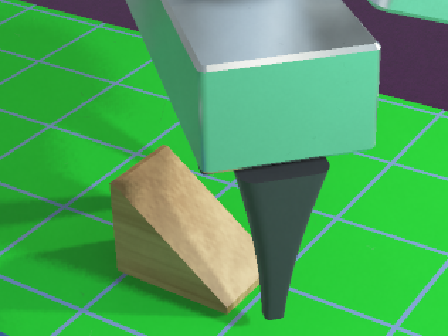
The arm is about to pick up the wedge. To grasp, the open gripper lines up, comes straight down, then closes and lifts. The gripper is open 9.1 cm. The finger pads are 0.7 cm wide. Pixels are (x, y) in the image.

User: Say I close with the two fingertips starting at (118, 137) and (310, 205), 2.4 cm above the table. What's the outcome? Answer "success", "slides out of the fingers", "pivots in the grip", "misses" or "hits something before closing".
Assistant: misses
